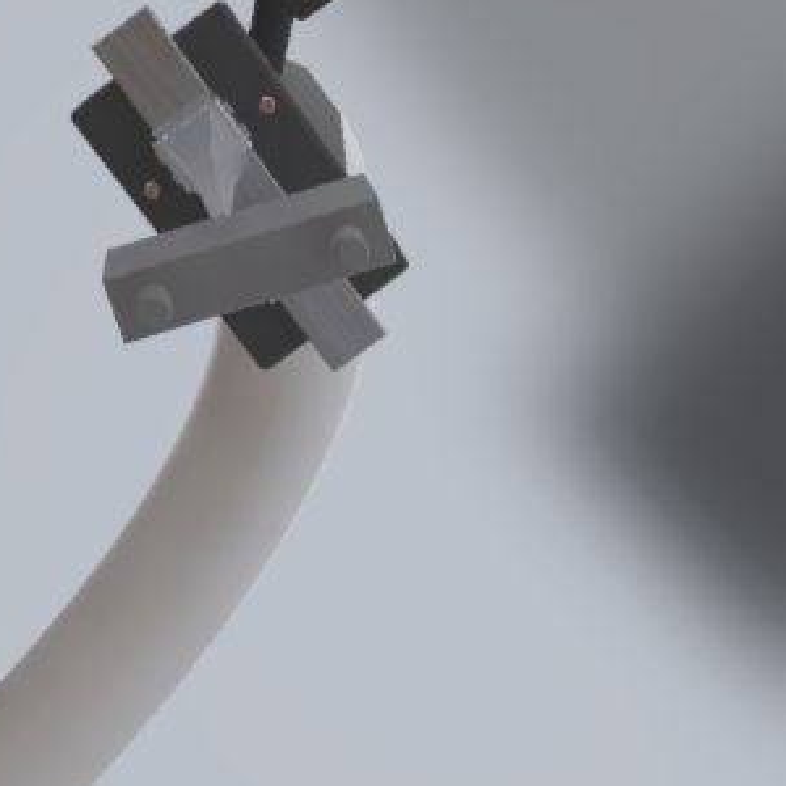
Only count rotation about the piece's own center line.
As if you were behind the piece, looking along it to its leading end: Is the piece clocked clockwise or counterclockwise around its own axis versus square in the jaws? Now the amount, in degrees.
Counterclockwise, 19.3°

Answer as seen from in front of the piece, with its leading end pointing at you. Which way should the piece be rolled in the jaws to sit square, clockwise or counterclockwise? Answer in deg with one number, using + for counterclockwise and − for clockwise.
19.3

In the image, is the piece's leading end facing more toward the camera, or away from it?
Toward
